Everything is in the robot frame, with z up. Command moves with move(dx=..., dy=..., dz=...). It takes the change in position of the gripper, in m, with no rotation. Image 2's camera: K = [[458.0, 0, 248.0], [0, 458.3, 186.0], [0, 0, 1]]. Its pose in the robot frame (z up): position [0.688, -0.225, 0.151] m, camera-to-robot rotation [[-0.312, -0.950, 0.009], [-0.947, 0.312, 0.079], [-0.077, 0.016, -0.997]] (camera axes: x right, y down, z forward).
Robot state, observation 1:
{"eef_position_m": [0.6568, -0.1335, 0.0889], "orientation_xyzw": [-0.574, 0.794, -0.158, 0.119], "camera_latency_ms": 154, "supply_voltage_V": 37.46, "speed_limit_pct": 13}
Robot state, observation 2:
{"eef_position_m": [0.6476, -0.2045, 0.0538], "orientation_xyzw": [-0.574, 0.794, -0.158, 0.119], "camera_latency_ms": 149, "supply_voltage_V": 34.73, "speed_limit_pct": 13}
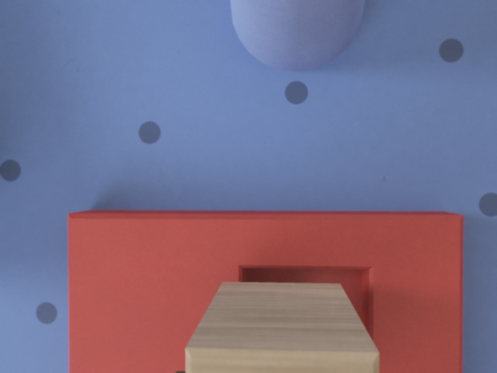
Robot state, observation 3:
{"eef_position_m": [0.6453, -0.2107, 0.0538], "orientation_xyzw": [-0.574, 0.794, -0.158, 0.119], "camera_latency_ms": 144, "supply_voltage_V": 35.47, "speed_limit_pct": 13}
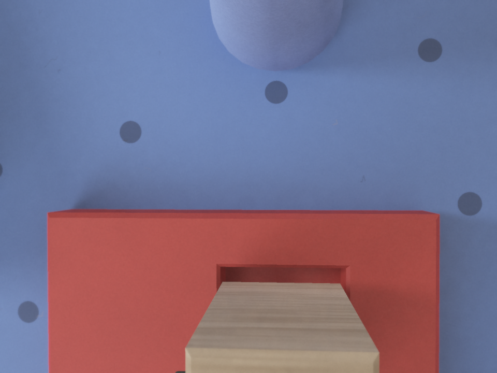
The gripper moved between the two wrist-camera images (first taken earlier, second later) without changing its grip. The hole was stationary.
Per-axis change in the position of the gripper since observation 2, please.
[-0.0023, -0.0062, 0.0000]

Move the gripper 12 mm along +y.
move(dx=0.0000, dy=0.0120, dz=0.0000)

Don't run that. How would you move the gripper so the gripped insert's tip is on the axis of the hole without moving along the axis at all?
move(dx=0.0003, dy=-0.0006, dz=0.0000)
